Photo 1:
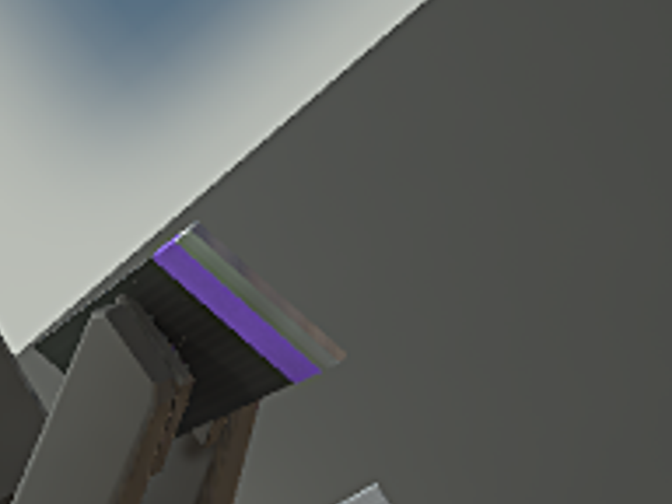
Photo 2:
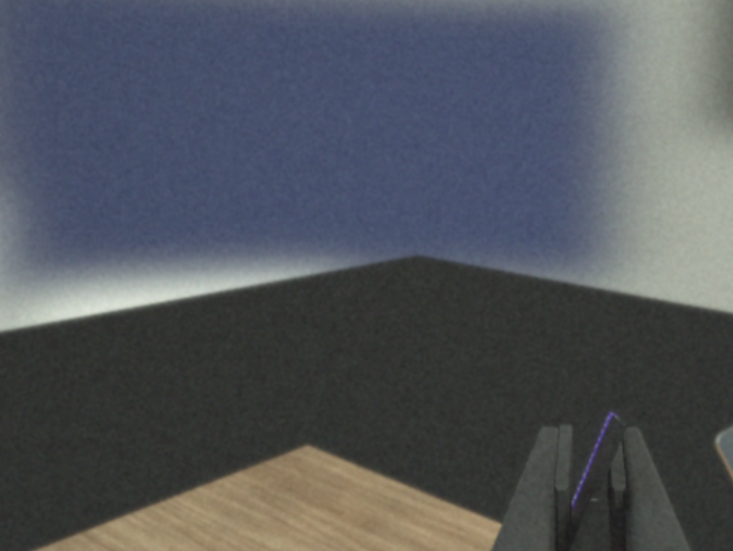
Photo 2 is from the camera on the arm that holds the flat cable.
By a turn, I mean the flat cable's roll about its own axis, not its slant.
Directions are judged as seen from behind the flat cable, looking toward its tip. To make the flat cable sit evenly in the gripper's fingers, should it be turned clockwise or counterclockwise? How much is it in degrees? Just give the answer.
Counterclockwise, 23°
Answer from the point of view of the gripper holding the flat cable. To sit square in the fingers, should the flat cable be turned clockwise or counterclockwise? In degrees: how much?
Counterclockwise, 23°
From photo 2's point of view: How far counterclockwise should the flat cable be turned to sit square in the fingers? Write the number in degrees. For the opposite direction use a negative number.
23
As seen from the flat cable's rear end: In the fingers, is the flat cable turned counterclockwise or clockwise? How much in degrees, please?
Clockwise, 23°
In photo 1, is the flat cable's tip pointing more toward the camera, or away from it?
Toward
